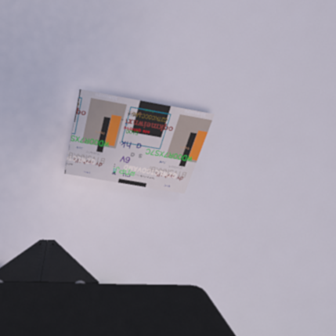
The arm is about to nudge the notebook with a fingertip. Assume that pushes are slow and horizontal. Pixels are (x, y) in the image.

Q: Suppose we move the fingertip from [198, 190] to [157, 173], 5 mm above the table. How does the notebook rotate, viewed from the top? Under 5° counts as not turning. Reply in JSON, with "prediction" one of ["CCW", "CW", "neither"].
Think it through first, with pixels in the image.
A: In the image, it goes mostly left.
The center of mass is at [134, 144].
The push's line passes below the center of mass.
Pushing left, below the center of mass, turns it clockwise.
Answer: {"prediction": "CW"}
